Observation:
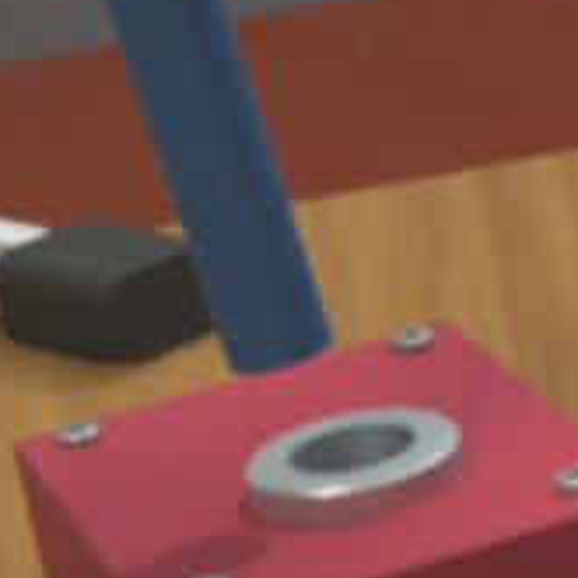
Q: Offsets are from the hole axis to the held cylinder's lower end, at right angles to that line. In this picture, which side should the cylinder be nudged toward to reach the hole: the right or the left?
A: It should be nudged toward the right.
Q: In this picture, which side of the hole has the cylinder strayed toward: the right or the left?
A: It has strayed toward the left.
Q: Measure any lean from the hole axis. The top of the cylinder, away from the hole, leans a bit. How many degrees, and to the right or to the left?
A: 5.7° to the left
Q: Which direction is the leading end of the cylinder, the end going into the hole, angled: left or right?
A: right
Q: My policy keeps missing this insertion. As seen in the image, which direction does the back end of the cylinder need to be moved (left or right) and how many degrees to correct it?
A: Right, 5.7 degrees
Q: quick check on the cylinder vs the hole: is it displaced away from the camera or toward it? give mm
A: toward the camera, 4.3 mm
